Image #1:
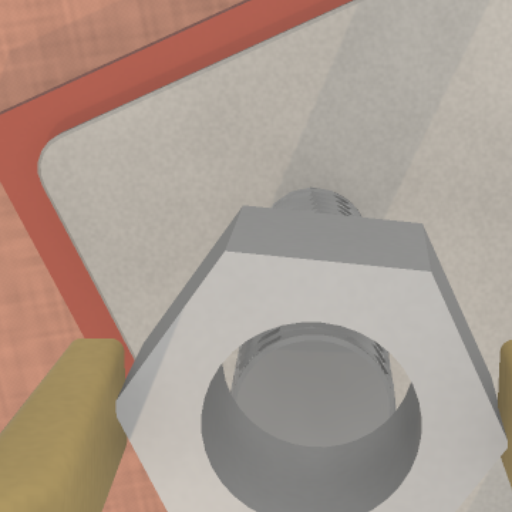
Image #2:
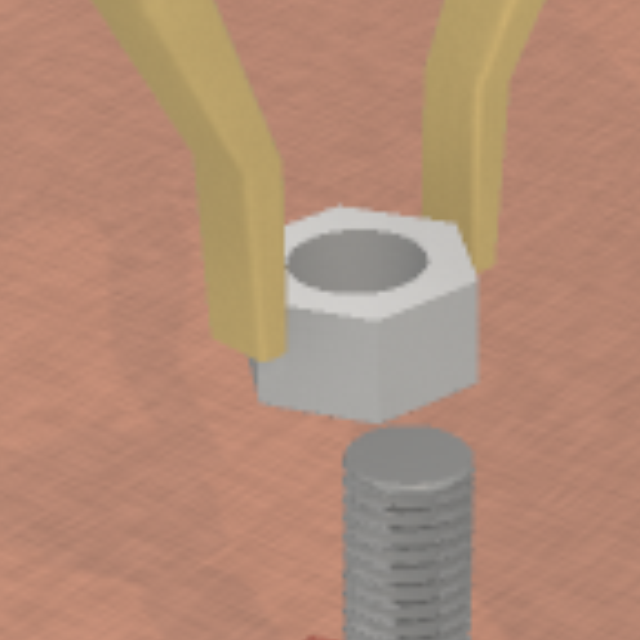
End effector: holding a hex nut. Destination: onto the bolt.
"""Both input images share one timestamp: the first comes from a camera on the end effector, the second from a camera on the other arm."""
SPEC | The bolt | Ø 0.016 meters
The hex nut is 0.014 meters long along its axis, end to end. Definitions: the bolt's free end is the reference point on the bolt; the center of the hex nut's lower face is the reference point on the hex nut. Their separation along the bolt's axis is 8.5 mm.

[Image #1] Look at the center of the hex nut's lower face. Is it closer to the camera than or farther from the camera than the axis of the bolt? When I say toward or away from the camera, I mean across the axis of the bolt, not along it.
closer
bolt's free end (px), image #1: [312, 413]
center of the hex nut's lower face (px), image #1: [318, 358]
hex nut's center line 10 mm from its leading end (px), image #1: [313, 406]
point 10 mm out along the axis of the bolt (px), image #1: [312, 461]
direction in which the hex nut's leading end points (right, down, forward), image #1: [0.00, -0.24, 0.97]
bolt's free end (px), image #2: [408, 454]
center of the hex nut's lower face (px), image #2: [359, 364]
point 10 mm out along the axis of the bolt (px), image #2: [409, 379]
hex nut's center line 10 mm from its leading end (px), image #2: [357, 288]
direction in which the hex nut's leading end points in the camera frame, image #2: [0.02, 0.83, 0.55]
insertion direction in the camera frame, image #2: [0.00, 0.85, 0.52]
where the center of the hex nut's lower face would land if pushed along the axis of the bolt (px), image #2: [360, 427]
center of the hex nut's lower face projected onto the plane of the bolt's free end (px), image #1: [318, 325]

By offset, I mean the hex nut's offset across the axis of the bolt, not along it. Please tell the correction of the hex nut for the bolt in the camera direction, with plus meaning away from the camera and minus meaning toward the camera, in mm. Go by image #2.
-7 mm

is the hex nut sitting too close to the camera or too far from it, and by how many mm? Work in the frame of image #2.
too far from the camera, 7 mm
